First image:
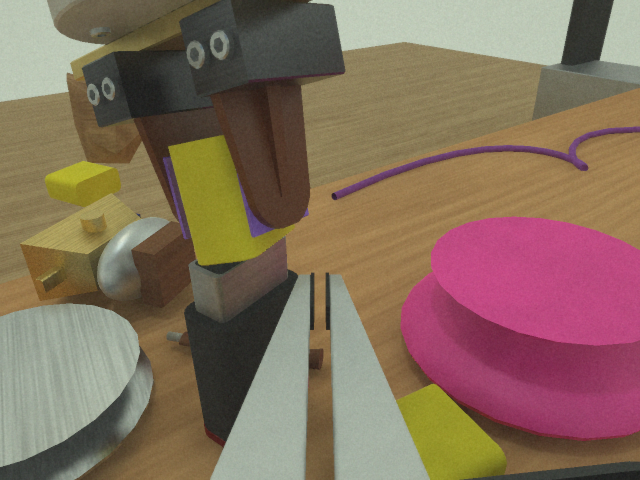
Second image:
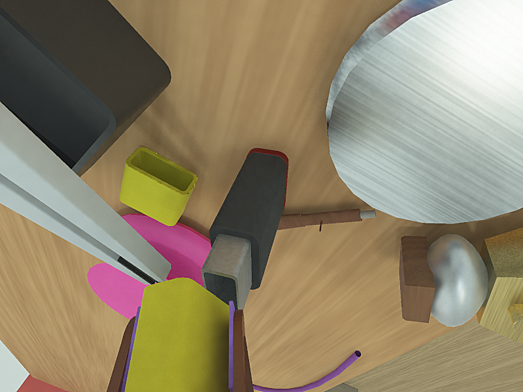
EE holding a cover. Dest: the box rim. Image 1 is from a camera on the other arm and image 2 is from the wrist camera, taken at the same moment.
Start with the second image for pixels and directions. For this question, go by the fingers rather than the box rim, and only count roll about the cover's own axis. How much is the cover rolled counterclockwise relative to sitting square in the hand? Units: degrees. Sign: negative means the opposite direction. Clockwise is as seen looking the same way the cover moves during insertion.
+22

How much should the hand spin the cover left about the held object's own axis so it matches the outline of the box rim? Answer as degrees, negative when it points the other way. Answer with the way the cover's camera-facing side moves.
-22

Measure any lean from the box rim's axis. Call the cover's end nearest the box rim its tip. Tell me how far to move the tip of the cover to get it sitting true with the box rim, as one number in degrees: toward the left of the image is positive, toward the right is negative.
-20°

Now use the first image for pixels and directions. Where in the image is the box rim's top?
(239, 249)

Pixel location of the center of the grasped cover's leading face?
(250, 244)

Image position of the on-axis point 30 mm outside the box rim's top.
(229, 155)

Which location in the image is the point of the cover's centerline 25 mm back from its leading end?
(230, 158)

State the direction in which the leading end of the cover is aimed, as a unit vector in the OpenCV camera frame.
[0.20, 0.96, 0.21]

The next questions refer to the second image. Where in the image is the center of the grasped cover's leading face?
(193, 300)

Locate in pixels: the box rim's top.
(222, 296)

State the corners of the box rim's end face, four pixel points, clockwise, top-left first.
(200, 267), (237, 276), (240, 320), (209, 312)

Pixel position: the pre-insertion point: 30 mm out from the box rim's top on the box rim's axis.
(186, 386)

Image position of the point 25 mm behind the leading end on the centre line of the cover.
(186, 383)

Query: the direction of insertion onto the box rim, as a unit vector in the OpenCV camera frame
[0.26, -0.65, 0.71]

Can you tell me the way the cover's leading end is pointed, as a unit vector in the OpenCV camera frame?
[-0.06, -0.76, 0.65]

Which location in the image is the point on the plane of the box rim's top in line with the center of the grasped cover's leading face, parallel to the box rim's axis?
(200, 286)

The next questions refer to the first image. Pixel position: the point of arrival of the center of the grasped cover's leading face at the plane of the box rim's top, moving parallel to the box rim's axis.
(252, 261)
